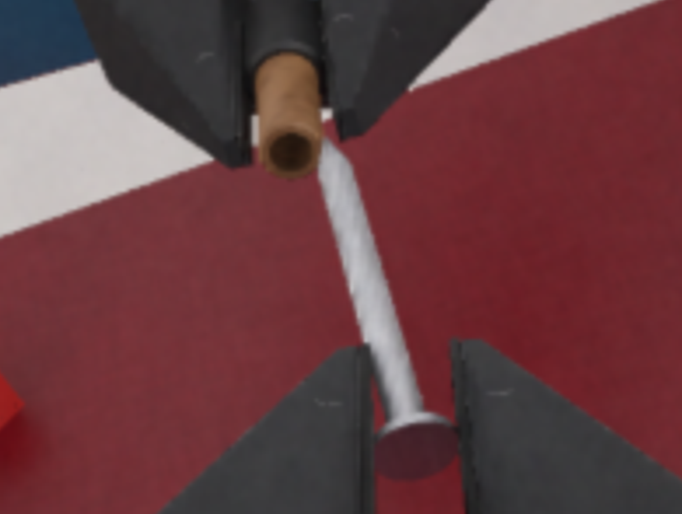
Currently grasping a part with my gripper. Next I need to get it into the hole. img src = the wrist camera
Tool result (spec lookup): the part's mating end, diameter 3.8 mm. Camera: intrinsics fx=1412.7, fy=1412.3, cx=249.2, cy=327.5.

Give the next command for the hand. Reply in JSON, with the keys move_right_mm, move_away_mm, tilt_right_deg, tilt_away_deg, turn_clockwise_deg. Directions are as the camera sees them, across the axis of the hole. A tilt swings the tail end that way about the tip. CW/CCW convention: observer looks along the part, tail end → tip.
{"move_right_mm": -4.1, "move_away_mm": 1.7, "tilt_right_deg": -6, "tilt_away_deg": -7, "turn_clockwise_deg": 0}
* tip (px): (325, 140)
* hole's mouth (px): (291, 152)
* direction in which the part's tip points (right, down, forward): [-0.13, -0.70, 0.71]
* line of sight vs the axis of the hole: 31 deg
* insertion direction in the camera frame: [-0.01, -0.61, 0.79]
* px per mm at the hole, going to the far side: 7.4

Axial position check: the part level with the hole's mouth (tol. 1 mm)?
yes
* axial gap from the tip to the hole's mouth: 1 mm
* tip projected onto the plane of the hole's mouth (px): (325, 137)
